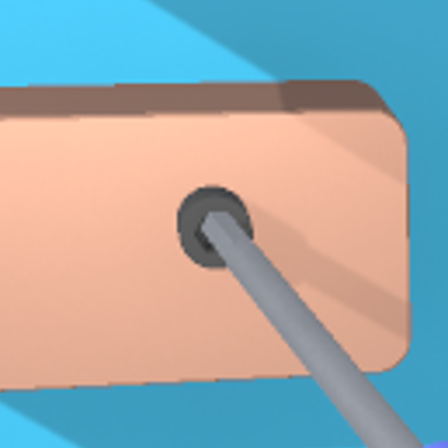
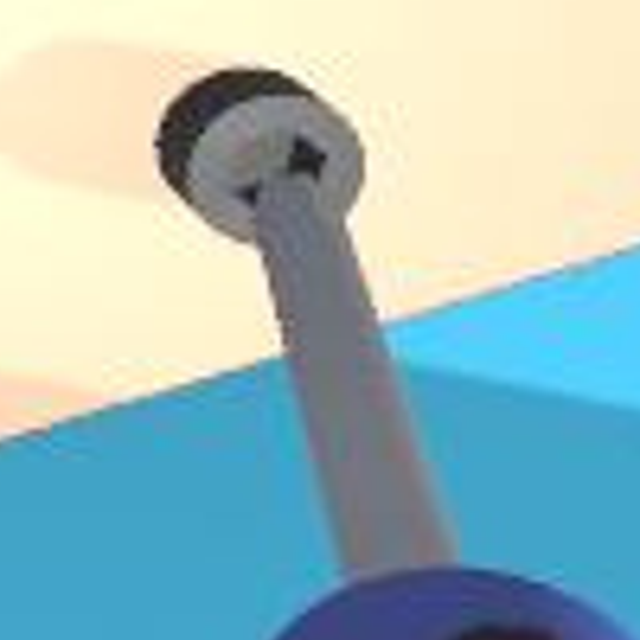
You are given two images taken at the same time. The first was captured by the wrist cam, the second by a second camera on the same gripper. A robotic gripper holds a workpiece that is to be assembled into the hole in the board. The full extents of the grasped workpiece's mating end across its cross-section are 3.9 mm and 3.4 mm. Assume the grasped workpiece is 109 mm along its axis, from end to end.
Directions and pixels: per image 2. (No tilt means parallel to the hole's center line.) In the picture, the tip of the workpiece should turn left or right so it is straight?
left

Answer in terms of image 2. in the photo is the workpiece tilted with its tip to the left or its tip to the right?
right

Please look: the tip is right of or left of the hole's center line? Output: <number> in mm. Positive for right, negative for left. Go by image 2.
0.4

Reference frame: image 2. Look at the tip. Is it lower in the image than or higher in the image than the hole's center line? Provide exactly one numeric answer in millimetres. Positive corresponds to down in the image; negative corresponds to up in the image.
1.2

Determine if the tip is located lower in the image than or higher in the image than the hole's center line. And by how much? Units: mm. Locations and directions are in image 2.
lower, 1.2 mm

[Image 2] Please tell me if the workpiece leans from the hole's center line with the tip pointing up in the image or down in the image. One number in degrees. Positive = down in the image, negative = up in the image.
1
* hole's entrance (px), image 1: (215, 233)
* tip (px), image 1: (217, 226)
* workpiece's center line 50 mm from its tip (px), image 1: (364, 407)
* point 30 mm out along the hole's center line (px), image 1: (233, 305)
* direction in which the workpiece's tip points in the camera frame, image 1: [-0.40, -0.46, 0.80]
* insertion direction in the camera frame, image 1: [-0.21, -0.38, 0.90]
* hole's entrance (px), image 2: (276, 172)
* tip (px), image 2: (293, 207)
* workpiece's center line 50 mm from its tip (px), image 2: (392, 536)
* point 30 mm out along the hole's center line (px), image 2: (504, 370)
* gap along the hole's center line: 2.0 mm
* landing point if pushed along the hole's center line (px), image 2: (280, 195)
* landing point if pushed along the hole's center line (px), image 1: (216, 221)
